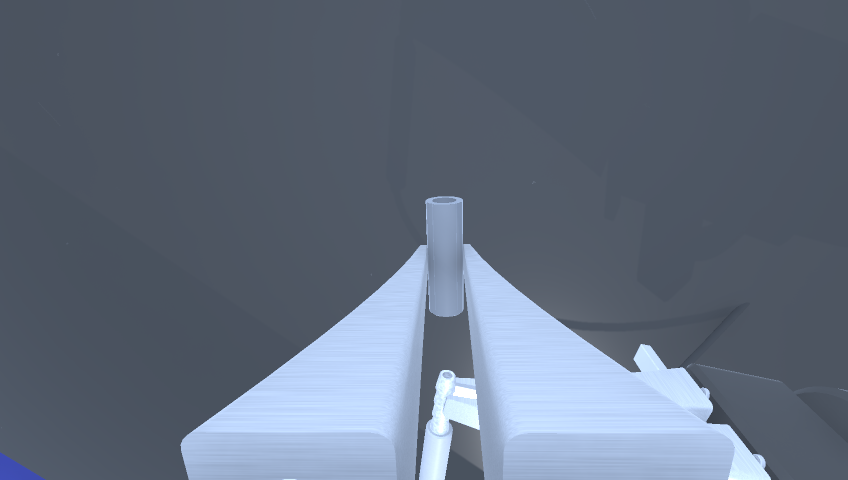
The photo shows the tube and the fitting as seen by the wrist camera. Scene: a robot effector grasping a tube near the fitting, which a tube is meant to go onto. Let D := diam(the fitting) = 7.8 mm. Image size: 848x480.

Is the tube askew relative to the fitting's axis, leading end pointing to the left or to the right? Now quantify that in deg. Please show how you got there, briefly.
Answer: Leading end at (446, 309)
30 mm back along its center line: (444, 231)
If it were straight, that would be at (456, 233)
The difference has a component of 12.4 px to the left
At about 2.91 px/mm, that's 12.4 / 2.91 = 4.3 mm
Its tail end leans asin(4.3 / 30) = 8° that way, so its leading end points to the right
=> 8° right
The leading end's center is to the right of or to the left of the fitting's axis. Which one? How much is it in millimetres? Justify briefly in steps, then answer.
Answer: Leading end at (446, 309), fitting at (447, 375)
Gap along the axis ≈ 26.9 mm
Pushed straight on, it lands at (438, 367)
Its miss has a component of 10.4 px to the left
Scale that way ≈ 2.58 px/mm
Offset = 10.4 / 2.58 = 4.0 mm
=> 4.0 mm left
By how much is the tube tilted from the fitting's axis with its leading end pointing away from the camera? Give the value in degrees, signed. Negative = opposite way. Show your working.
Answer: If it were straight, the tube would be seen about 59° from end-on
It's seen about 63° from end-on
Its tail end leans 63 - 59 = 4° further from the camera, so its leading end points nearer to the camera
=> -4
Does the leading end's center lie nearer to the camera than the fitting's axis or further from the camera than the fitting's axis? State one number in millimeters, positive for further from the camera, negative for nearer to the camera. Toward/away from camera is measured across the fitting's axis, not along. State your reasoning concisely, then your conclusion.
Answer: Leading end at (446, 309), fitting at (447, 375)
Gap along the axis ≈ 26.9 mm
Pushed straight on, it lands at (438, 367)
Its miss has a component of 5.7 px further from the camera
Scale that way ≈ 1.69 px/mm
Offset = 5.7 / 1.69 = 3.4 mm
=> 3.4
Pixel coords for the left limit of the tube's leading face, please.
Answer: (429, 308)
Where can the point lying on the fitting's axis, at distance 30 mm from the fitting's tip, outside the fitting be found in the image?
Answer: (457, 308)
